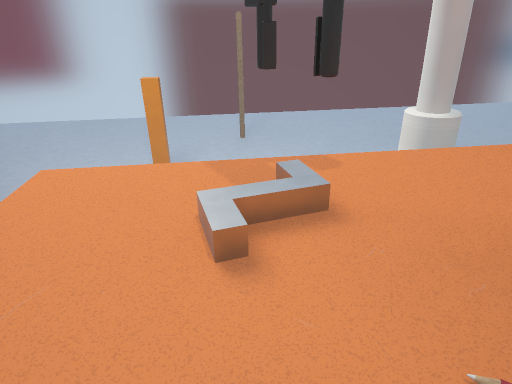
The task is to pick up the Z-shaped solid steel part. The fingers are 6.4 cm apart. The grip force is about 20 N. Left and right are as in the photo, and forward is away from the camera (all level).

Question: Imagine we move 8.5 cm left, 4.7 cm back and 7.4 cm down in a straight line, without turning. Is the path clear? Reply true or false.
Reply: true
